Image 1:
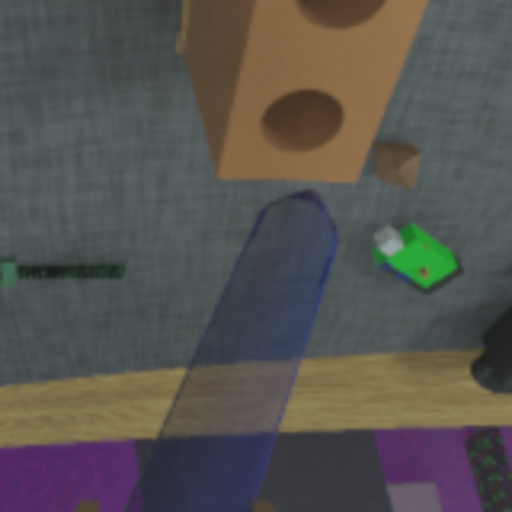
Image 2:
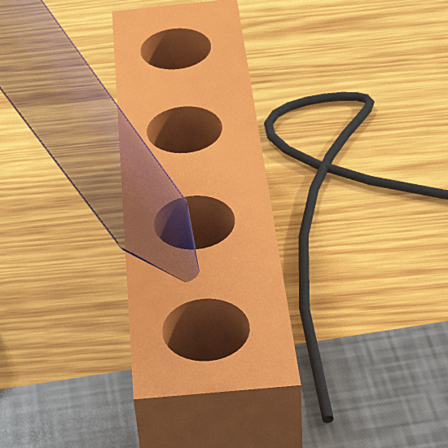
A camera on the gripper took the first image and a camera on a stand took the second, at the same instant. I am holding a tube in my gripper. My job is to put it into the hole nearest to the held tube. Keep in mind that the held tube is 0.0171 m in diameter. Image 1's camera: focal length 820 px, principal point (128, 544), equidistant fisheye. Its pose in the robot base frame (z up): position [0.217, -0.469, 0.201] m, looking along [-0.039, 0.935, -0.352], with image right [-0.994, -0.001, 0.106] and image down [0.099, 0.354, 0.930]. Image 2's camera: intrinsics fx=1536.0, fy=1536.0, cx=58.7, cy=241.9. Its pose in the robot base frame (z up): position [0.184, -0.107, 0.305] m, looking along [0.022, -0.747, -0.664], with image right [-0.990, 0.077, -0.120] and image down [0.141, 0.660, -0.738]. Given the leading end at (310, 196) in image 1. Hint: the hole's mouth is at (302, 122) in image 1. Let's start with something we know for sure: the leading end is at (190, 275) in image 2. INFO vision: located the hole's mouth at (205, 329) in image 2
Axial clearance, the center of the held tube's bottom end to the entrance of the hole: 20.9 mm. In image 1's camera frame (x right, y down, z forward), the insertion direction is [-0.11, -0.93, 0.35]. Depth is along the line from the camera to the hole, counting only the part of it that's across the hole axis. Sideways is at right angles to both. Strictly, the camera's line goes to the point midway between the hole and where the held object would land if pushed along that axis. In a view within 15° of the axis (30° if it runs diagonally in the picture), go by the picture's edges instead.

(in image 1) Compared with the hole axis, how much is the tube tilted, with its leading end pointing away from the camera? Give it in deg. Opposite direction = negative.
22

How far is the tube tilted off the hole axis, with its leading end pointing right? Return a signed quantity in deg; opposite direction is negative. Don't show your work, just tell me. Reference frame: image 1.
19

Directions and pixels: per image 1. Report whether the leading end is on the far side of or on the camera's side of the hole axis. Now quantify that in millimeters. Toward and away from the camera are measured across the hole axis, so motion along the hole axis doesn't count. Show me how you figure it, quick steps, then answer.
Image 1: leading end at (310, 196), hole at (302, 122)
Image 2: leading end at (190, 275), hole at (205, 329)
Let g be the gap along the axis, d the offset away from image 1's camera, and s the offset to the right in image 1
s ≈ -3.9 mm
In image 1 it looks 16.0 mm out along the axis: 0.68 g + 0.73 d + 0.01 s = 16.0
In image 2 it looks 11.7 mm out along the axis: 0.7 g - 0.62 d + 0.34 s = 11.7
Solving: g = 20.9 mm, d = 2.5 mm
Answer: far side, 2.5 mm
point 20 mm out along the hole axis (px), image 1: (324, 181)
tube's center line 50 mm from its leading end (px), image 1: (255, 340)
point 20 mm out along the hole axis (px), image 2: (200, 264)
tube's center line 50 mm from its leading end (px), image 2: (60, 98)
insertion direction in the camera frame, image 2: [0.12, 0.74, 0.66]
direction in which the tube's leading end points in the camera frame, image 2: [0.56, 0.71, 0.43]
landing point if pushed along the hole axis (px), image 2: (196, 343)
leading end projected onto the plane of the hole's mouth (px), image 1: (289, 134)

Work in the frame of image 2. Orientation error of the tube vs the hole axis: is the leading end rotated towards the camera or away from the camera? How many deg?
towards, 10 degrees

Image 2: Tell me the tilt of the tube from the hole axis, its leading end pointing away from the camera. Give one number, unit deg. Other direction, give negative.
-10

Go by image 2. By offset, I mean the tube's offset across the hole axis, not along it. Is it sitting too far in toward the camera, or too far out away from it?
Too far in toward the camera

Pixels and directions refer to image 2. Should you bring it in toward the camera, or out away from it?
Out away from it
